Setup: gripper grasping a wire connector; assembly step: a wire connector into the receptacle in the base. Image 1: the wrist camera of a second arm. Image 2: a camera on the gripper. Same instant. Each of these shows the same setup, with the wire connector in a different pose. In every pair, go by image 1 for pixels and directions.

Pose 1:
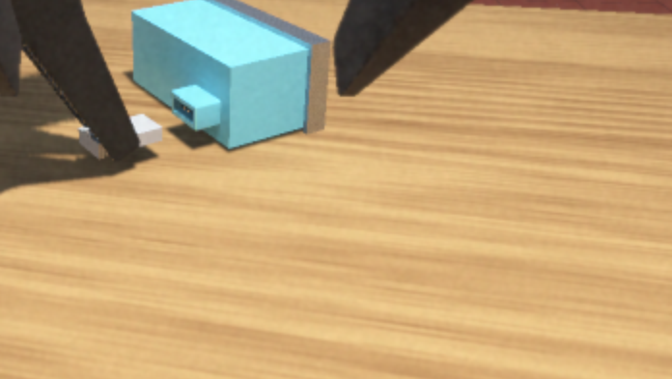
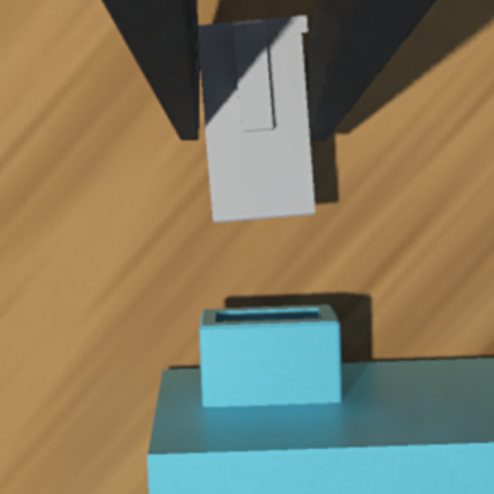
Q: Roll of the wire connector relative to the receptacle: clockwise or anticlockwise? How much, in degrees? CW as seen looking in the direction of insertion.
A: 0°
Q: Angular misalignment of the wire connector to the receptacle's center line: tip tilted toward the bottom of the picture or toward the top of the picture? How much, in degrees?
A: 0°
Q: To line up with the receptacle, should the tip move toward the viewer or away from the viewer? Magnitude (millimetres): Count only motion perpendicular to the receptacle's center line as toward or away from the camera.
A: Toward, 1.6 mm
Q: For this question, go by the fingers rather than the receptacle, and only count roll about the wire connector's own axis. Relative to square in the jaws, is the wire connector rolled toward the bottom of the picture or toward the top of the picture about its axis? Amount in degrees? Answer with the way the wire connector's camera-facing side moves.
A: 0°
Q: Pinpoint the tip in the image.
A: [152, 126]
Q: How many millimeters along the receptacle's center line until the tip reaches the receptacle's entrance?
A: 12.3 mm

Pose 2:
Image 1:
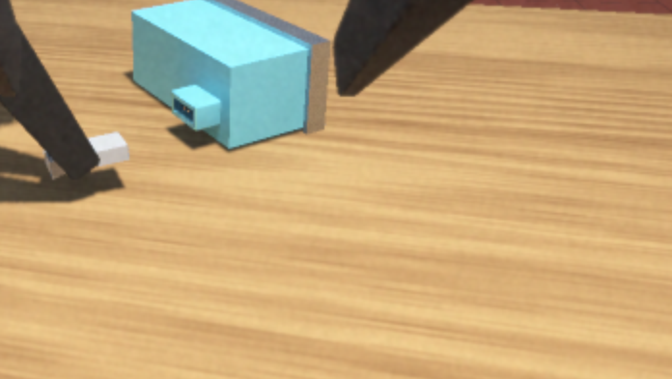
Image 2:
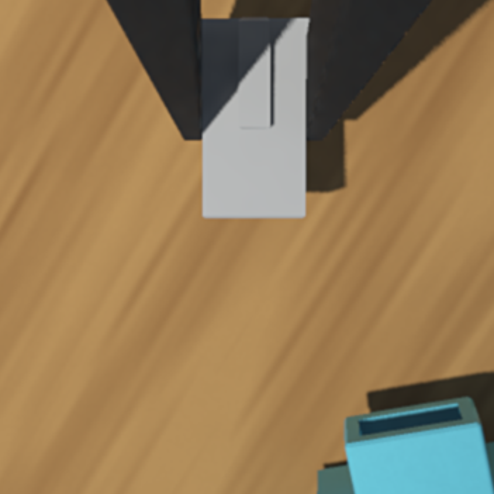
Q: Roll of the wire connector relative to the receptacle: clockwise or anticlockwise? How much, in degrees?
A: Anticlockwise, 7°
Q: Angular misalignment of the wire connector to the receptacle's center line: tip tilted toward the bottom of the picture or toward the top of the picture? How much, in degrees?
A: Down, 2°
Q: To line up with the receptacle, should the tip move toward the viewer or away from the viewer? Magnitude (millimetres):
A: Away, 12.8 mm
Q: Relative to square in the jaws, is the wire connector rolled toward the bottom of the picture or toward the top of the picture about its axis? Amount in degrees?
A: 0°
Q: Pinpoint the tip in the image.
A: [124, 145]
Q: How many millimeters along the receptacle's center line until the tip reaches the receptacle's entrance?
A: 30.6 mm

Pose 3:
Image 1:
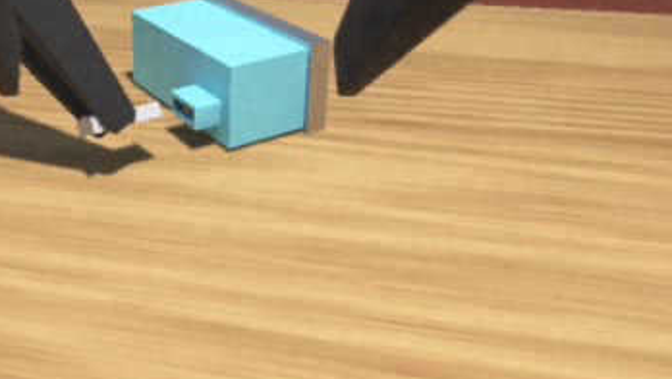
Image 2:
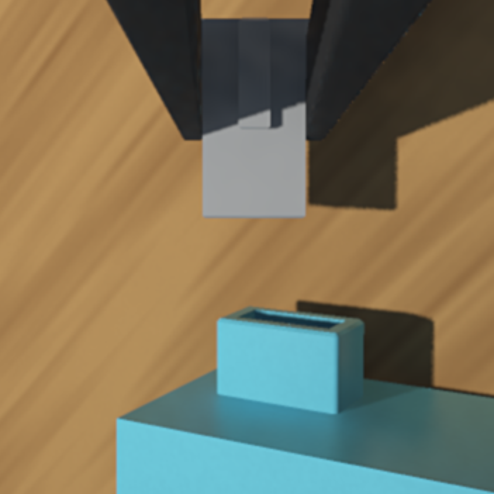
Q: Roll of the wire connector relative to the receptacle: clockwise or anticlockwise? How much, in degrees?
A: Anticlockwise, 29°
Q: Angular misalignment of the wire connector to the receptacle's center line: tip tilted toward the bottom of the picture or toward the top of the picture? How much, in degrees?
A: 0°
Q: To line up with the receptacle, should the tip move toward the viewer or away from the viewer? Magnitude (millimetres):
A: Away, 5.0 mm
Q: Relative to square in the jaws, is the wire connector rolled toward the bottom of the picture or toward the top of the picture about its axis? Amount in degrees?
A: 0°
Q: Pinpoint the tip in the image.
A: [152, 111]
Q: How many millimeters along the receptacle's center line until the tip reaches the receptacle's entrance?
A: 14.0 mm

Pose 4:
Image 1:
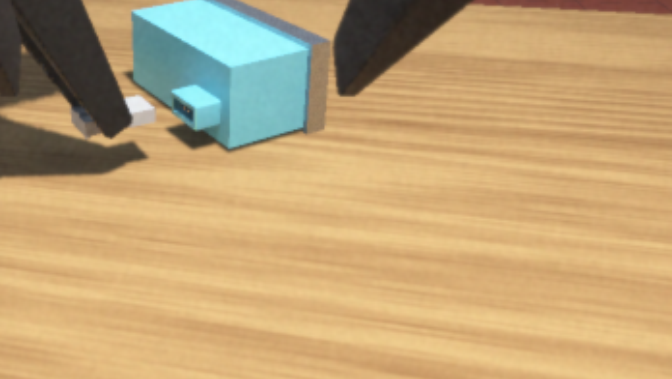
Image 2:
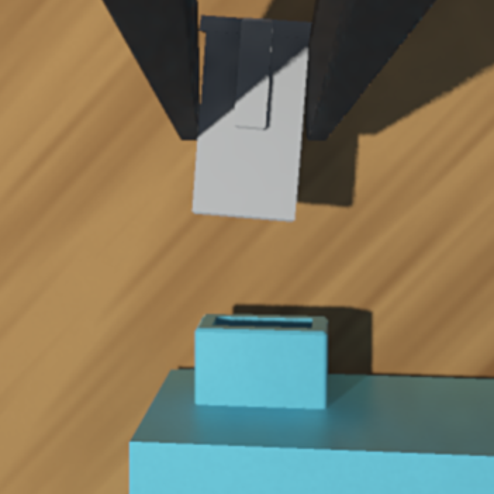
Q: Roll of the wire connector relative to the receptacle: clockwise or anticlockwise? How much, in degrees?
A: Anticlockwise, 2°
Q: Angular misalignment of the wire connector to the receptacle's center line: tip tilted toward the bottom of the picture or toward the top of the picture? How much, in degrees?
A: Down, 2°
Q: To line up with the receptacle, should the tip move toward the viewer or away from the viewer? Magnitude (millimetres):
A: Away, 4.3 mm
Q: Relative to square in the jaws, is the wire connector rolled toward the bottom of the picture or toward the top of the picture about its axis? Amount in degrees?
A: Down, 5°
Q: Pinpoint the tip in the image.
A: [147, 108]
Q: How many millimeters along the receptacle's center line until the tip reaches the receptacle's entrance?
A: 15.1 mm

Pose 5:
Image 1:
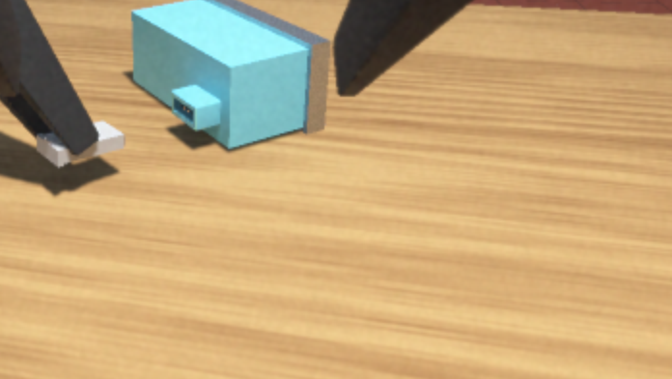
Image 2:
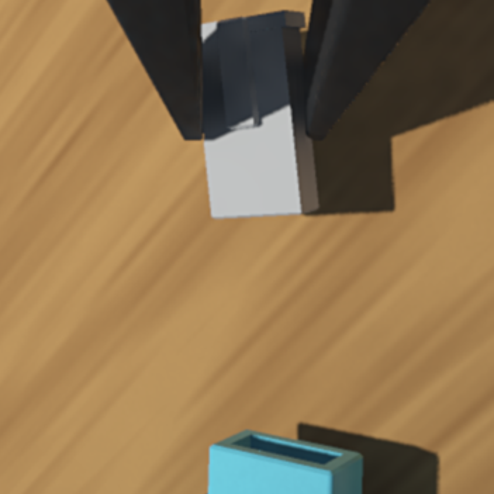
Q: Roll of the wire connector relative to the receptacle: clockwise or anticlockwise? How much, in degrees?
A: Anticlockwise, 1°
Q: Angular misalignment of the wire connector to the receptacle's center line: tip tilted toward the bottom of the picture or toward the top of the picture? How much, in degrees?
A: Down, 1°
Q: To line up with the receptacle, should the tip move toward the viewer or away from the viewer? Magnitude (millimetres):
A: Away, 3.6 mm
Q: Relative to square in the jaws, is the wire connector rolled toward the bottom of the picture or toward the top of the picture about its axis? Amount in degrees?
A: Down, 32°
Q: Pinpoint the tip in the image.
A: [113, 134]
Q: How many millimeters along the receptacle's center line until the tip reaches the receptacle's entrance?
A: 29.3 mm
